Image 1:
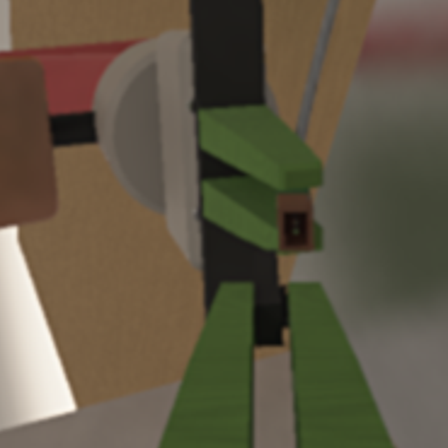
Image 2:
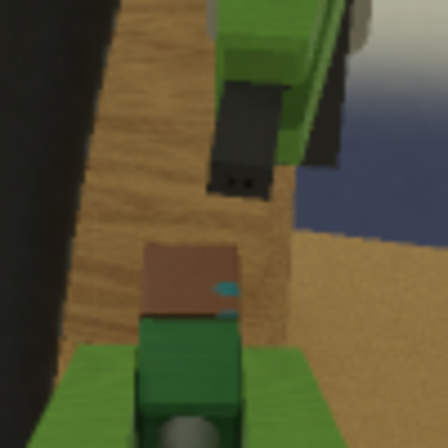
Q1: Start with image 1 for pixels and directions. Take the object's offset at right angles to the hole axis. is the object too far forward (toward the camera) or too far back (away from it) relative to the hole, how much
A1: too far back, 5.1 mm

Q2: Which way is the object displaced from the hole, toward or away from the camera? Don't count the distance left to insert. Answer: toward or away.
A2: away

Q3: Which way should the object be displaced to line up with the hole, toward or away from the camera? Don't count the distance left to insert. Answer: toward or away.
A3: toward

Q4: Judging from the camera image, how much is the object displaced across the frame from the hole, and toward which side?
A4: 6.2 mm toward the left

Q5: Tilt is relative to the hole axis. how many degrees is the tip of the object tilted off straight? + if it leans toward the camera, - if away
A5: +6°

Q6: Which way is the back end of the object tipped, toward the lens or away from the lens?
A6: Away from the lens
